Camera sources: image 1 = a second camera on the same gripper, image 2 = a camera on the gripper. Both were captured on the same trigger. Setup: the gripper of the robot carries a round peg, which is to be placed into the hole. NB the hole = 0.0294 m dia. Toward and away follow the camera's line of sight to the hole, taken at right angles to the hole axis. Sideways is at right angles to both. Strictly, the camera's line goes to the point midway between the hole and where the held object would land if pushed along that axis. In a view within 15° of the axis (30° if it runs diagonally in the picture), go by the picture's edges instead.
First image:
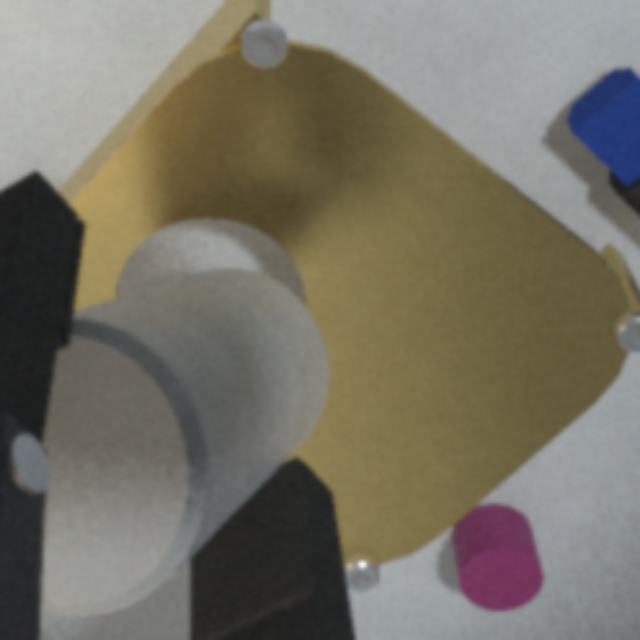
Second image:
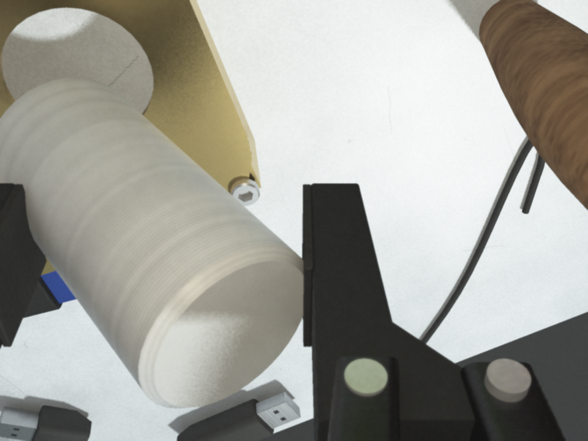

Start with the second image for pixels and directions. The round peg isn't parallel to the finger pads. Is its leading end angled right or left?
left
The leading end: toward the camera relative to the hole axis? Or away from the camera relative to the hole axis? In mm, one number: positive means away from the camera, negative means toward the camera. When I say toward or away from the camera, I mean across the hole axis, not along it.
+4.4
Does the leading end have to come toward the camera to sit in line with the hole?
yes
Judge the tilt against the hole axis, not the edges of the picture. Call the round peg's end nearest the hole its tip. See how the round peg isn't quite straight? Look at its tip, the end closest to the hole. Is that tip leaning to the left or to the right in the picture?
Left
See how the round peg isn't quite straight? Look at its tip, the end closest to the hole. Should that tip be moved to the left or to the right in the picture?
Right
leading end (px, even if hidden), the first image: (234, 367)
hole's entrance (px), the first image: (210, 301)
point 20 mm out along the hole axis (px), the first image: (203, 385)
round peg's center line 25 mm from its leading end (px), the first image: (174, 403)
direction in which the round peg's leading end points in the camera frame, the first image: [0.27, 0.11, 0.96]
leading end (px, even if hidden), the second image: (63, 145)
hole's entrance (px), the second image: (78, 79)
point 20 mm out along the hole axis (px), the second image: (64, 133)
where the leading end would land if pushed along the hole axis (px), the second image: (75, 98)
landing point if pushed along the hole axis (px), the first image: (238, 295)
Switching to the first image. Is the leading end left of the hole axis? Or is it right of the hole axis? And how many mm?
right, 4.2 mm
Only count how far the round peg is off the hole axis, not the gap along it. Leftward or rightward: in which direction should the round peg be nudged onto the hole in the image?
Leftward
